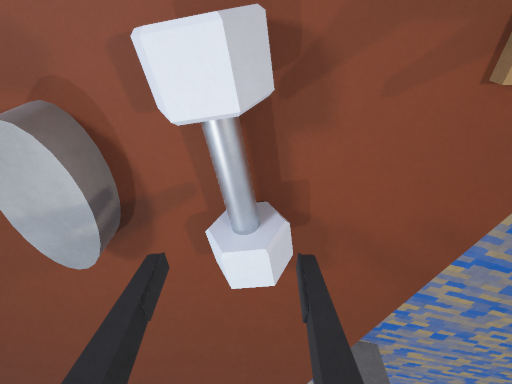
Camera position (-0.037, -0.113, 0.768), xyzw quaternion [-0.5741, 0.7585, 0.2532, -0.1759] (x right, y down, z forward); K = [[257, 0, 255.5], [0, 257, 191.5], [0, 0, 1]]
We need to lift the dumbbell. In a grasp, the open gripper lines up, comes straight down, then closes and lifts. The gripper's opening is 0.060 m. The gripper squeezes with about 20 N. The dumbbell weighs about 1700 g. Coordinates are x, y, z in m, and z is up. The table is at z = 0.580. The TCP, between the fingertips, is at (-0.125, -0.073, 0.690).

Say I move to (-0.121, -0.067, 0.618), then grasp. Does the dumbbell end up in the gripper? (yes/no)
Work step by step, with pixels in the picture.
Open fingertips: (188, 174) and (275, 173)
Their height above the table: 0.038 m
Way in: clear.
The fingers overlap it by 0.005 m from their tips.
They meet a corner or a slope.
That's too steep for friction to hold.
Answer: no

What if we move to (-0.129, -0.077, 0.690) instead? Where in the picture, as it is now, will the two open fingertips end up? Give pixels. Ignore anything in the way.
(178, 263) and (306, 263)

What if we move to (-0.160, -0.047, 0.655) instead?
(172, 257) and (261, 257)
